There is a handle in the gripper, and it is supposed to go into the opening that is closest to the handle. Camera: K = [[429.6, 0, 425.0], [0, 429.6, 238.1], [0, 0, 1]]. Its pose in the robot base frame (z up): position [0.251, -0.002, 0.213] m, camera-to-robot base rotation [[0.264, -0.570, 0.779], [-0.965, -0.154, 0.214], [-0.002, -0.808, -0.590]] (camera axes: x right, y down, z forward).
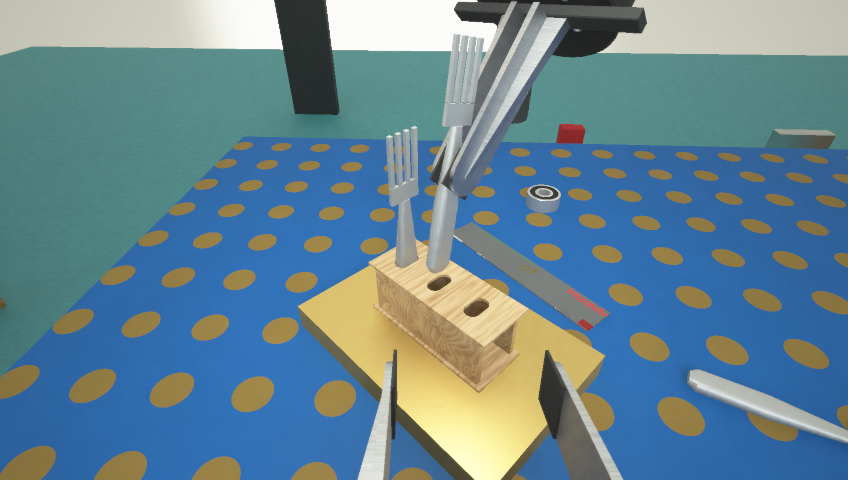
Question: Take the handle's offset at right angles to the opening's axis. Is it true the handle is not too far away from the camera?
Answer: Yes
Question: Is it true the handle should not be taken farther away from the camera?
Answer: No
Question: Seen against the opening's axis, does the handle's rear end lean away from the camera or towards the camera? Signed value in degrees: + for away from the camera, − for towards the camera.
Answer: 12
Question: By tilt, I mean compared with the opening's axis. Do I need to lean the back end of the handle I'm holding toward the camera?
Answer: Yes.
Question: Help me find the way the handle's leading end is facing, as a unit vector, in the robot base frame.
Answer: [-0.23, 0.06, -0.97]
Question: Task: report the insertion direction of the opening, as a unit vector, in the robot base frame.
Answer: [0.00, 0.00, -1.00]
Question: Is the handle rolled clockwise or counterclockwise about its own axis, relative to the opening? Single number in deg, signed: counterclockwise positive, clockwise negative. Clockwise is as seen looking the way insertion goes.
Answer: 0
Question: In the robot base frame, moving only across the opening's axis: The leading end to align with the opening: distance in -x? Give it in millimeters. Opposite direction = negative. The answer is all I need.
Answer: -1.6
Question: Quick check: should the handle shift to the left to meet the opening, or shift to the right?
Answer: It should shift to the right.
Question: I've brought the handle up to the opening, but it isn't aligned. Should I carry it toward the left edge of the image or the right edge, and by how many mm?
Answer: The right edge, 1.5 mm
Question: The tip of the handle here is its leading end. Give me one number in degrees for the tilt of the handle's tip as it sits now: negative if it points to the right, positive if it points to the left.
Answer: +6°
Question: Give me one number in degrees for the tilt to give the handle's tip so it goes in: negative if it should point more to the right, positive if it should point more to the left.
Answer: -6°
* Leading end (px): (436, 270)
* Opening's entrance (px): (439, 282)
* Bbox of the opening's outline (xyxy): [426, 274, 451, 290]
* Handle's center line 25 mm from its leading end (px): (442, 227)
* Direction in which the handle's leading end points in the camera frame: [-0.11, 0.91, 0.41]
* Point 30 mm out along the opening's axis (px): (440, 238)
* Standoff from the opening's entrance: 9.8 mm
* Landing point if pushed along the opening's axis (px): (436, 283)
